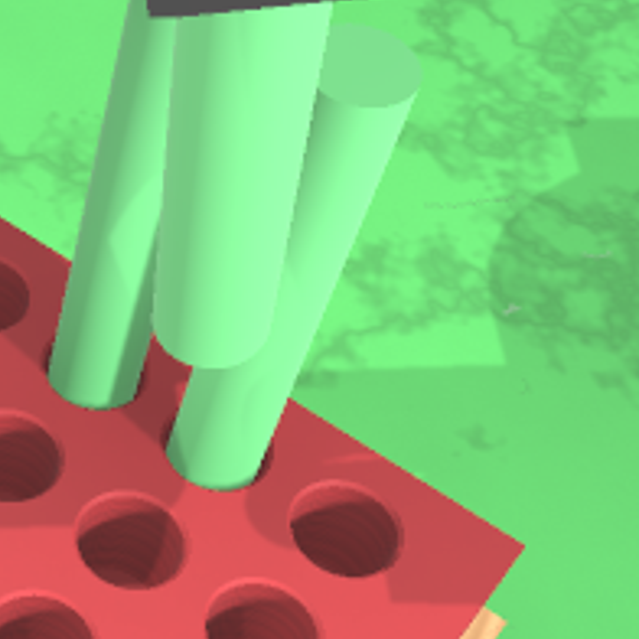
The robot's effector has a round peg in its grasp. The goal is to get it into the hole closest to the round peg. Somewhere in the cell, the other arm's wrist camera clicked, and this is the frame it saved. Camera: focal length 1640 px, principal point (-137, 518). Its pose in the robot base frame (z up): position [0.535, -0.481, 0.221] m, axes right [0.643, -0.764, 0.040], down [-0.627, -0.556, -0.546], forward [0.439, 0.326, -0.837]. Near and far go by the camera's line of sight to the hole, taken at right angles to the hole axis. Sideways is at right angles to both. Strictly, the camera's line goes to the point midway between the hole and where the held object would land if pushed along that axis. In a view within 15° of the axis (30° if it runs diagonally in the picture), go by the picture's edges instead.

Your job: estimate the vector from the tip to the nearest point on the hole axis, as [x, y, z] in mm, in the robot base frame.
[-0.2, 0.7, 0.0]
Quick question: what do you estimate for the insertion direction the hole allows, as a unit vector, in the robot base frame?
[0.00, 0.00, -1.00]
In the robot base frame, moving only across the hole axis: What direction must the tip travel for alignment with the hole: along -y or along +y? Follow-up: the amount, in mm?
0.7 mm +y
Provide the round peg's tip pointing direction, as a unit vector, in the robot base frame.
[0.17, -0.05, -0.98]
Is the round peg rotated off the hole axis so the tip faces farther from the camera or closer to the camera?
farther
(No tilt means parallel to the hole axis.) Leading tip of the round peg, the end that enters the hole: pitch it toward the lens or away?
Toward the lens
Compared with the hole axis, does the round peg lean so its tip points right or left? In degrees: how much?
6 deg right
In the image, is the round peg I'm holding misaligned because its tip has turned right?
Yes
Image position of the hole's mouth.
(131, 539)
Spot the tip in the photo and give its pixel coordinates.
(211, 319)
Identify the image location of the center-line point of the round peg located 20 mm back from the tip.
(226, 205)
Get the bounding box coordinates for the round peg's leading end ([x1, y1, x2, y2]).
[152, 271, 270, 368]
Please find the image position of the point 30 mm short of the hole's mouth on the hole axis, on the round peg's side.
(175, 404)
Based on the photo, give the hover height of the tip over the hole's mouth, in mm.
46.0
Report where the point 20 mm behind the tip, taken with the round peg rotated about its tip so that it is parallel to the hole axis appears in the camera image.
(254, 190)
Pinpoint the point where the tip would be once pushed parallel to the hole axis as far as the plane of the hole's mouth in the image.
(136, 541)
